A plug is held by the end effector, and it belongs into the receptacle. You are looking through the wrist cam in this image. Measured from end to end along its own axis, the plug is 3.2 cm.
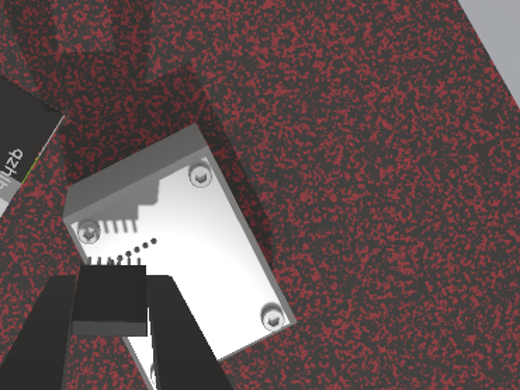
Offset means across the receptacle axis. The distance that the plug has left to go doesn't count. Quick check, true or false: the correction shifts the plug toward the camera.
False
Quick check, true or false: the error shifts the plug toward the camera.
True
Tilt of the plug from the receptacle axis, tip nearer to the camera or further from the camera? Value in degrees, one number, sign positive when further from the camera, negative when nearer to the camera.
-1
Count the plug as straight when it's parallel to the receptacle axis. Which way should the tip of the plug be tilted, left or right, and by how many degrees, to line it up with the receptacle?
Left, 2 degrees
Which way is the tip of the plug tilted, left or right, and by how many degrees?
Right, 2 degrees
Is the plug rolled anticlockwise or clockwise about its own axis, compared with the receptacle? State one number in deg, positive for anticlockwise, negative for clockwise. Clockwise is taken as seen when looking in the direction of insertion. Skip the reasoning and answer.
-27
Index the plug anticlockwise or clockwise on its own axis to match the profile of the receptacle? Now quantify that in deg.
27 degrees anticlockwise
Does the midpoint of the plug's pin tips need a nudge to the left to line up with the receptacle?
No
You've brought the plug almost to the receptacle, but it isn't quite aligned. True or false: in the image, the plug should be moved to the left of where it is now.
False
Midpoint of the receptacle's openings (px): (132, 251)
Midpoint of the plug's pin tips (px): (114, 258)
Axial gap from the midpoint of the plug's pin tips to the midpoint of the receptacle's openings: 6 mm
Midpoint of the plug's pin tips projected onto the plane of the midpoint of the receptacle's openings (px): (114, 248)
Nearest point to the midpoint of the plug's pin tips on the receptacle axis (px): (133, 262)
